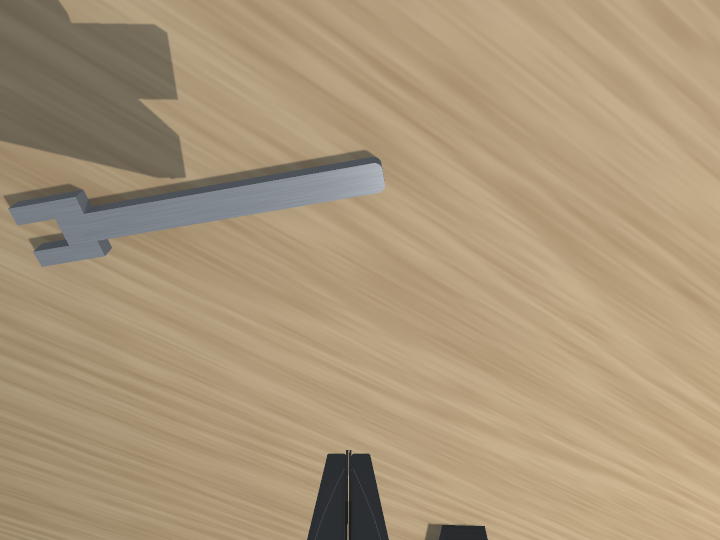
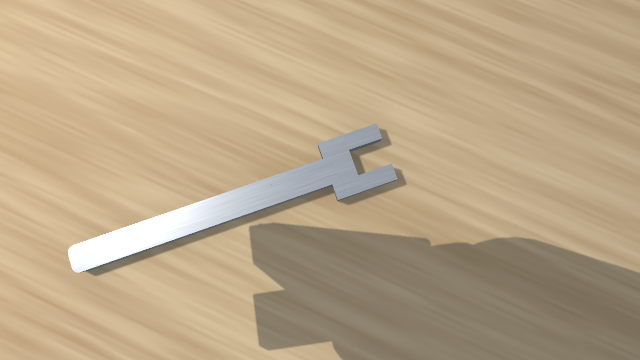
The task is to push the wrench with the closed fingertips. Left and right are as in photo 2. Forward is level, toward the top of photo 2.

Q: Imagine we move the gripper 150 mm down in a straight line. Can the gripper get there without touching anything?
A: No
